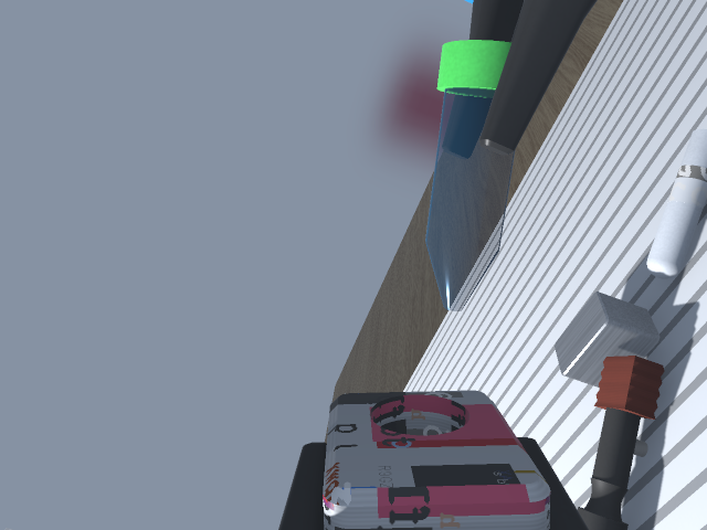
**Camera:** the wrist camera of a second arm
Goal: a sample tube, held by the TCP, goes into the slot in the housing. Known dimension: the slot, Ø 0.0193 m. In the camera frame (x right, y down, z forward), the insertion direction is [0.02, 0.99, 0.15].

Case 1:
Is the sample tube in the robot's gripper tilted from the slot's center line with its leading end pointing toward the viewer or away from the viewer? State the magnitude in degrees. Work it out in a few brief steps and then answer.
If it were straight, the sample tube would be seen about 77° from end-on
It's seen about 75° from end-on
Its tail end leans 77 - 75 = 2° toward the viewer, so its leading end points away from the viewer
=> away, 2°
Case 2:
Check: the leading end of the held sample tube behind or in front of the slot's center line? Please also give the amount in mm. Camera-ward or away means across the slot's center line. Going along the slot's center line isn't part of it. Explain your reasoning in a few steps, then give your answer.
Leading end at (452, 308), slot at (419, 413)
Gap along the axis ≈ 11.6 mm
Pushed straight in, it lands at (452, 351)
Its miss has a component of 61.4 px away from the viewer
Scale that way ≈ 1.51 px/mm
Offset = 61.4 / 1.51 = 40.7 mm
=> behind, 40.7 mm
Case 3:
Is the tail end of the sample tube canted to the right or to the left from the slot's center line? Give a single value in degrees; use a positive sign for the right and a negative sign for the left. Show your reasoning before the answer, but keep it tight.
Leading end at (452, 308)
50 mm back along its center line: (481, 110)
If it were straight, that would be at (453, 111)
The difference has a component of 26.9 px to the right
At about 4.17 px/mm, that's 26.9 / 4.17 = 6.5 mm
Its tail end leans asin(6.5 / 50) = 7° that way, so its leading end points to the left
=> 7
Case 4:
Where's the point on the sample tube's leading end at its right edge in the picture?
(461, 309)
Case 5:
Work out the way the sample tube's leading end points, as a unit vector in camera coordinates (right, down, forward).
[-0.10, 0.97, 0.21]
